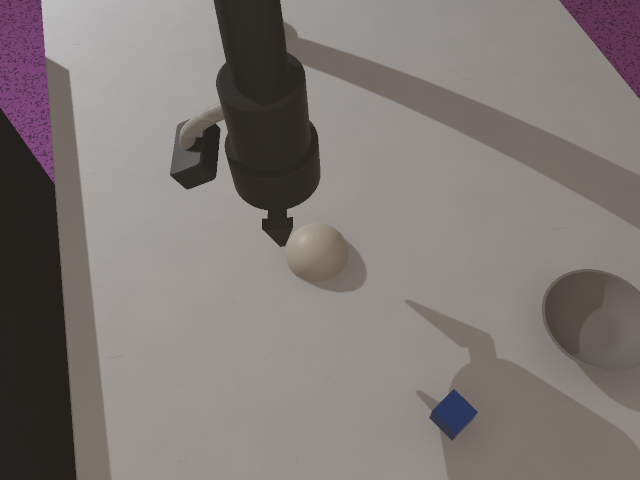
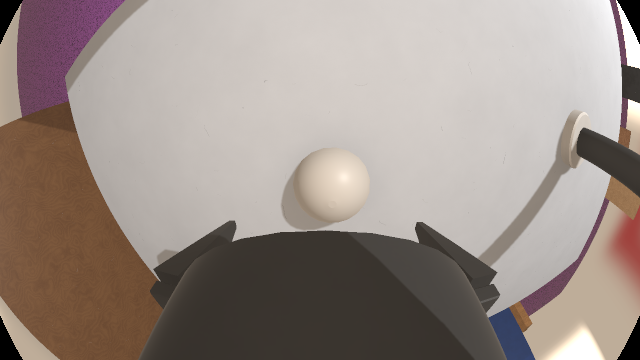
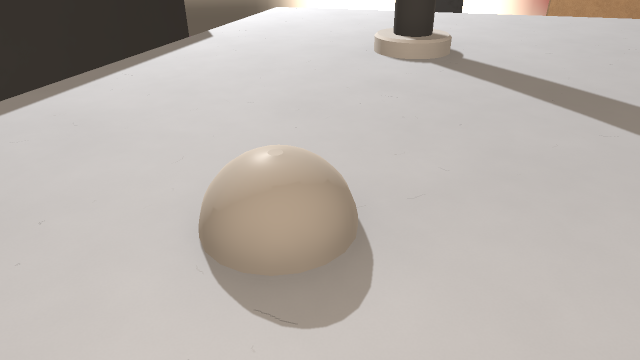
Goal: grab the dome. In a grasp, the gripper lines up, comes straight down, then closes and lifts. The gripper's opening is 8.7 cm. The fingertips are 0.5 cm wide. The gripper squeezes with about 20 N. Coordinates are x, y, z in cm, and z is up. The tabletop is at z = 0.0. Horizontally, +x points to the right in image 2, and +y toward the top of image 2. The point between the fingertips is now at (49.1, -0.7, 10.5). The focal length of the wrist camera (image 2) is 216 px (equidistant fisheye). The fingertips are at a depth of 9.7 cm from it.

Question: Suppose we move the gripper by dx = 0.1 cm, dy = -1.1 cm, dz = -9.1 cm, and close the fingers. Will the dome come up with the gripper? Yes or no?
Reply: No
